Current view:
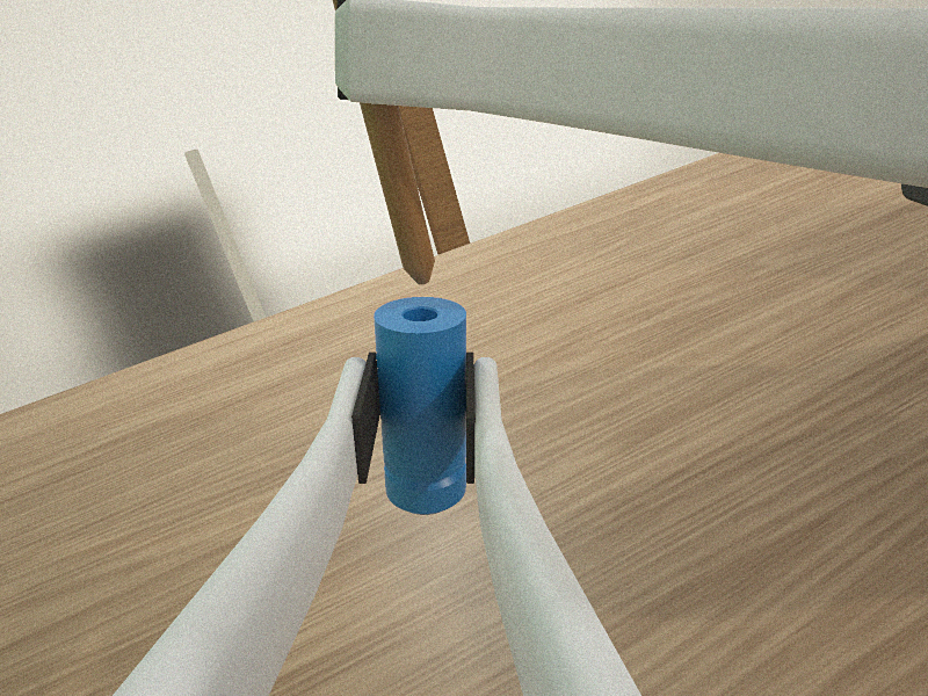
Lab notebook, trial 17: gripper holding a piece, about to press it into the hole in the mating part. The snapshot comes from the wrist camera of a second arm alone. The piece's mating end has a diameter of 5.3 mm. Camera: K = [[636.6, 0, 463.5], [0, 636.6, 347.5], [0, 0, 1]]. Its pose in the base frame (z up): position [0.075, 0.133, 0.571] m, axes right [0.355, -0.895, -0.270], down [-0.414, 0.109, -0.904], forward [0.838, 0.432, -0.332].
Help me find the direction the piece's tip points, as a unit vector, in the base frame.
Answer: [0.08, 0.11, -0.99]

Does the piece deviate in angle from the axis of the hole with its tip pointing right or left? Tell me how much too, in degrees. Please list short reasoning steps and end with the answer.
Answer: Tip at (423, 282)
20 mm back along its center line: (392, 157)
If it were straight, that would be at (419, 154)
The difference has a component of 27.5 px left
At about 6.8 px/mm, that's 27.5 / 6.8 = 4.0 mm
Its rear end leans asin(4.0 / 20) = 12° that way, so its tip points right
Answer: Right, 12°

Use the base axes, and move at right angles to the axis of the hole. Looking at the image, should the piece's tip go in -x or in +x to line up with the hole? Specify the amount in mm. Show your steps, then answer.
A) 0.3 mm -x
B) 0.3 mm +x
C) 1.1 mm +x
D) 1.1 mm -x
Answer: Move right ≈ -0.7 mm, along [0.42, -0.87, -0.26]
Move away from the camera ≈ -0.9 mm, along [0.91, 0.40, 0.12]
x: -0.7 × 0.42 + -0.9 × 0.91 = -1.1 mm
Answer: D

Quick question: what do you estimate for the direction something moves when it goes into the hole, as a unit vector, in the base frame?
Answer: [0.00, 0.29, -0.96]

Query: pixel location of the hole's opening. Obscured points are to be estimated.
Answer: (420, 313)

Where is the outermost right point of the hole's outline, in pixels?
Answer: (437, 313)

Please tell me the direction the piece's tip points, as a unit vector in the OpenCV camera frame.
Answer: [0.20, 0.87, 0.45]

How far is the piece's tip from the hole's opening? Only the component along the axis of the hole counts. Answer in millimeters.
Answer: 5.1 mm

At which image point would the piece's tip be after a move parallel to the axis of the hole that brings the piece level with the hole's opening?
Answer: (424, 311)
